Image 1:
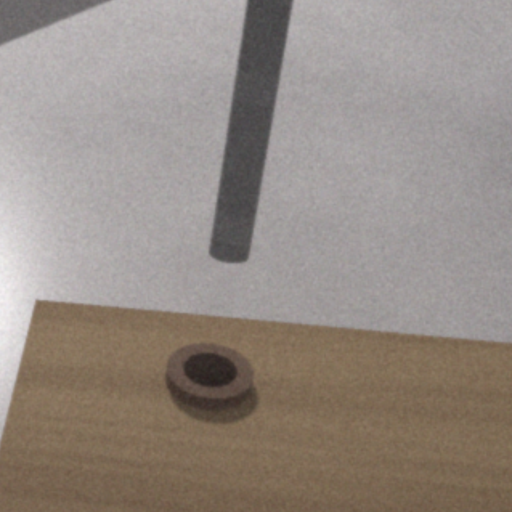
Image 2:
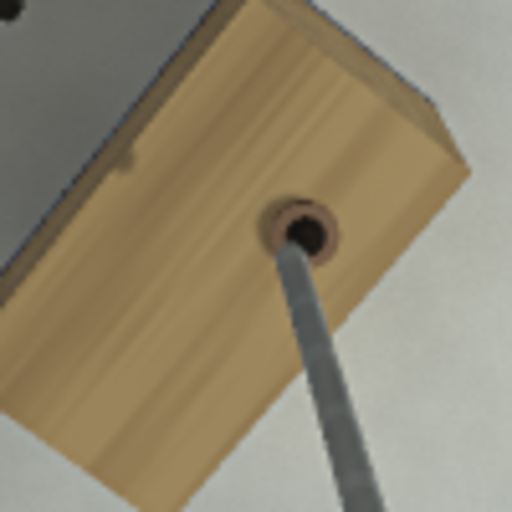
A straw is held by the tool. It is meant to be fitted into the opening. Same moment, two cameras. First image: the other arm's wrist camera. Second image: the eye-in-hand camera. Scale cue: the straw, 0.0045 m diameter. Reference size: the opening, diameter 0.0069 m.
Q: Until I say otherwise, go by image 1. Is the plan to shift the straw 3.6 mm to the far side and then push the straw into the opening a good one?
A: No. Swing the straw's rear end 9° to the near side, pivoting on its leading end. Then make that move, and slide it straight in.
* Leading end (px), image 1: (228, 254)
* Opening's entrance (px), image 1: (210, 369)
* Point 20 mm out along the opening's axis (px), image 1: (229, 233)
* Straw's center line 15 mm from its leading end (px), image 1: (250, 123)
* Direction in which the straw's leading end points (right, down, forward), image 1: [-0.07, 0.87, 0.48]
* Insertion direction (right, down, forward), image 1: [-0.03, 0.80, 0.60]
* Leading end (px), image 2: (290, 257)
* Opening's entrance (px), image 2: (305, 236)
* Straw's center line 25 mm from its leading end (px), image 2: (311, 331)
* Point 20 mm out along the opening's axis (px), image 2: (309, 273)
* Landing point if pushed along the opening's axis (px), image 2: (287, 222)
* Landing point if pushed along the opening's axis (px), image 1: (209, 388)
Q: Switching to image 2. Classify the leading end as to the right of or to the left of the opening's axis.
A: Left
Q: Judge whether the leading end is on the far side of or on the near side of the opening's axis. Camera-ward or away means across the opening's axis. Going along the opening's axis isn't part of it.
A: Near side
